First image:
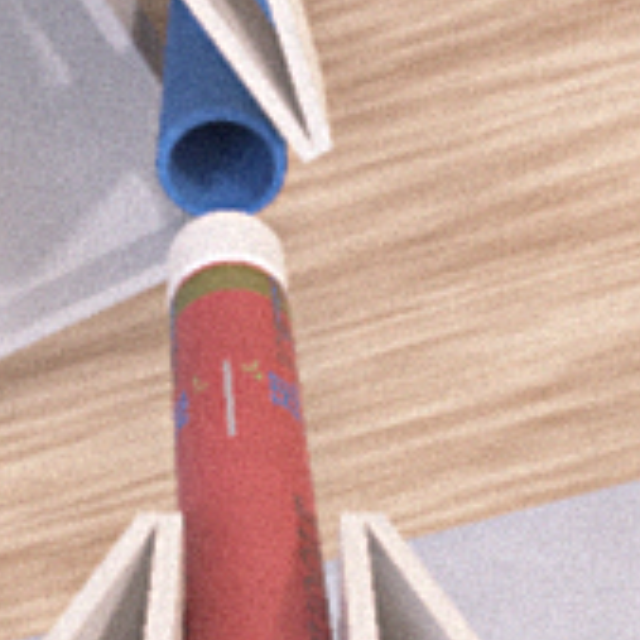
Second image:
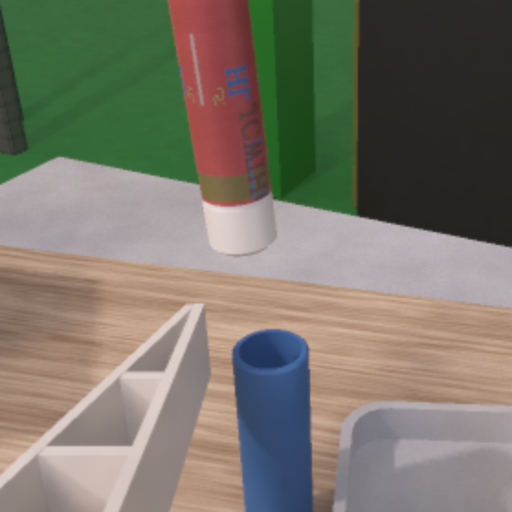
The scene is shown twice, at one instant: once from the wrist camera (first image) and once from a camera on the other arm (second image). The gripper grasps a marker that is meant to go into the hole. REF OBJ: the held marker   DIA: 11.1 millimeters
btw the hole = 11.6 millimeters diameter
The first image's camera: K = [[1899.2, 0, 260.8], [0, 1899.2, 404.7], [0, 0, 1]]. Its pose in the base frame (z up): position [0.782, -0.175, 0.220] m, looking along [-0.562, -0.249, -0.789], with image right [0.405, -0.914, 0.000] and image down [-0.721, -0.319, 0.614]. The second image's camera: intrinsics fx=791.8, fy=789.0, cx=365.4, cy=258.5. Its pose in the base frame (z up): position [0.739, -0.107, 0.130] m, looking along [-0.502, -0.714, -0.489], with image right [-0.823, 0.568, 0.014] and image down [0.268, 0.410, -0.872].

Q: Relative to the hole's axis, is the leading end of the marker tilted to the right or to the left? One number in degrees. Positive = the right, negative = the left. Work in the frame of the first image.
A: -3.3
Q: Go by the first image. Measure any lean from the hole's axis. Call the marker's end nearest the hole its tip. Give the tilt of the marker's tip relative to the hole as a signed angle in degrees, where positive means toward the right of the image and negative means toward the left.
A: -3.3°
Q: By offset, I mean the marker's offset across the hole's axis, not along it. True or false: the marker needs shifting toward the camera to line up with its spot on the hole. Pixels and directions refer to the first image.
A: False
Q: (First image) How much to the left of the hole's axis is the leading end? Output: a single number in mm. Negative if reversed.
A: -1
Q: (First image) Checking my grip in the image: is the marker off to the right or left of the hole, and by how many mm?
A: Right, 1 mm
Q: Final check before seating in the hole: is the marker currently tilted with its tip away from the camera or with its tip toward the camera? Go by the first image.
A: It is tilted with its tip 2.1° away from the camera.
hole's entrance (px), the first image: (221,167)
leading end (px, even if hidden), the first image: (225,257)
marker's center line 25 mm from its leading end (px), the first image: (238,411)
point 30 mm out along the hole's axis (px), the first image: (216,331)
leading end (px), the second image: (244,243)
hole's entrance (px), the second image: (270,349)
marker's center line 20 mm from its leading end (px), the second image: (227,127)
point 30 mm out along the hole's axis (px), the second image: (262,201)
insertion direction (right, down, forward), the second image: [-0.01, 0.87, 0.49]
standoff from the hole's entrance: 24 mm
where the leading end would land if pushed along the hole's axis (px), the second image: (252,360)
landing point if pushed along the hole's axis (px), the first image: (228,132)
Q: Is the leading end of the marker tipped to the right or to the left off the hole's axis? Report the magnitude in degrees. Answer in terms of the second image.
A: 3.9° right
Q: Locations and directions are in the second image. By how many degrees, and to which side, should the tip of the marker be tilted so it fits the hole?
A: 3.9° to the left
